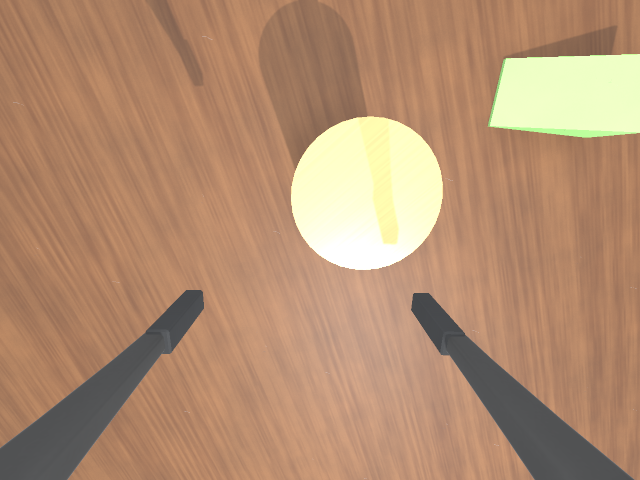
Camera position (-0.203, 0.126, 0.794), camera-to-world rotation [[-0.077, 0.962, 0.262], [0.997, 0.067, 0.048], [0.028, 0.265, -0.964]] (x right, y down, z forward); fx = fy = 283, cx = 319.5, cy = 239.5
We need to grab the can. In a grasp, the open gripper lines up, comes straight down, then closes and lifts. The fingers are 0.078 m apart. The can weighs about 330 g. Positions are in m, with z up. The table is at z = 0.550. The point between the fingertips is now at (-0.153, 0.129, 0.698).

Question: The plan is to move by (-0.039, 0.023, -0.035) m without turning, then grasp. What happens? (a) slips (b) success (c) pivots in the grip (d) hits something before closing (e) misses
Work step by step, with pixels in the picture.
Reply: Open fingertips: (279, 188) and (446, 192)
Their height above the table: 0.113 m
Way in: clear.
The fingers overlap it by 0.009 m from their tips.
Width at the pads: 0.065 m
Once gripped, the pads press on it head-on.
Weight: about 330 g
Center of mass: (349, 186), 0.003 m horizontally from the middle of where it's gripped
The pads can hold that.
Answer: b

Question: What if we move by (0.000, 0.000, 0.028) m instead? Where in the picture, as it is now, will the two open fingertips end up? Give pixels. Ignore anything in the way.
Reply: (167, 345) and (444, 347)

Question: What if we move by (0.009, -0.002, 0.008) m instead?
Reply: (189, 332) and (408, 333)

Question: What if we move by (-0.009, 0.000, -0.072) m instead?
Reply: (247, 230) and (374, 232)

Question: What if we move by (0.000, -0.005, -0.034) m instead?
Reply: (218, 266) and (378, 268)
